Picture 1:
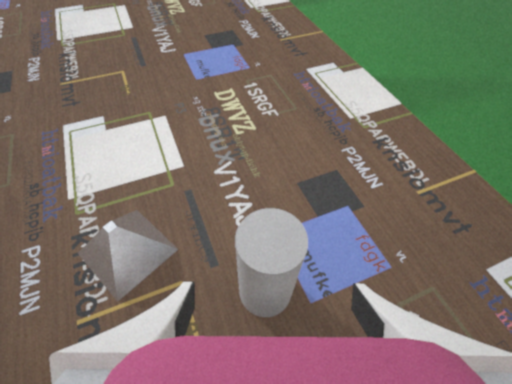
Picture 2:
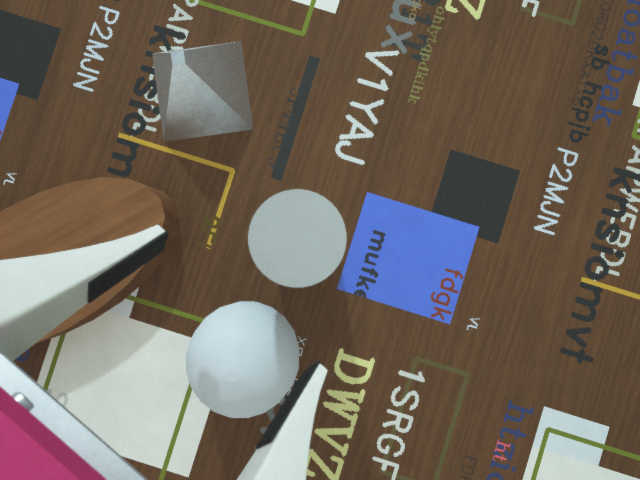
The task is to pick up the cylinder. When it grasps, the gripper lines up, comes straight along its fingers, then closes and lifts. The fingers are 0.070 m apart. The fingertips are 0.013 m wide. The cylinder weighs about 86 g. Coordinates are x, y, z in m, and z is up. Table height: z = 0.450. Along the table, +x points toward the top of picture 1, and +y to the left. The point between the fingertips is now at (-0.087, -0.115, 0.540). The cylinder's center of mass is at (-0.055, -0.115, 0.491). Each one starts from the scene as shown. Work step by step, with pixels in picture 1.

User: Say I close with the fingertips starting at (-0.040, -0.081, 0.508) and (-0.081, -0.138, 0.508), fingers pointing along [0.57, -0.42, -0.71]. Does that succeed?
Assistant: Open fingertips: (213, 234) and (312, 303)
Their height above the table: 0.058 m
Way in: clear.
The fingers overlap it by 0.022 m from their tips.
Width at the pads: 0.037 m
Once gripped, the pads press on it about 15° from head-on.
Weight: about 86 g
Center of mass: (267, 268)
The pads can hold that.
Answer: Yes.

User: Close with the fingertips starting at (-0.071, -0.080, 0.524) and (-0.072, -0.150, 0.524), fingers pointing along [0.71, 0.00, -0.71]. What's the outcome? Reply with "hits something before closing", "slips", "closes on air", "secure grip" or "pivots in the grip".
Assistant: Open fingertips: (203, 273) and (338, 275)
Their height above the table: 0.074 m
Way in: clear.
The fingers overlap it by 0.007 m from their tips.
They meet a corner or a slope.
That's too steep for friction to hold.
Answer: slips
